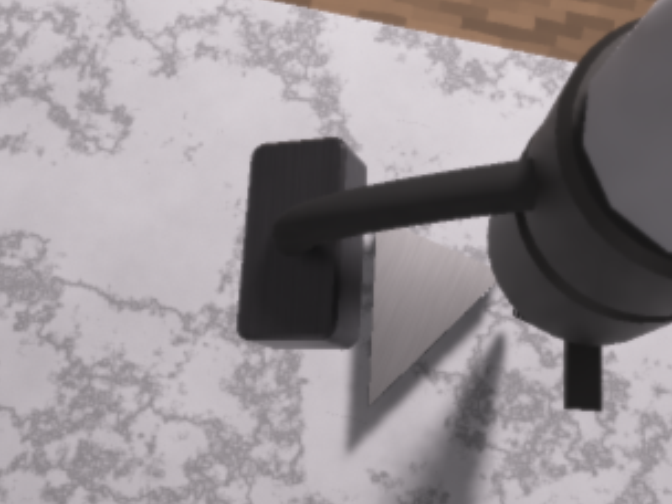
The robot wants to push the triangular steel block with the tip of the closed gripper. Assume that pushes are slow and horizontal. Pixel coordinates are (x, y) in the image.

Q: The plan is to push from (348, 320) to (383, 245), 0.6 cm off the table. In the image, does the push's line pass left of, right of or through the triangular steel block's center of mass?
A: Left of it

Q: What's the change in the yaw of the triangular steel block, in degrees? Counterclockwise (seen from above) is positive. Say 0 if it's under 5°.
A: -11
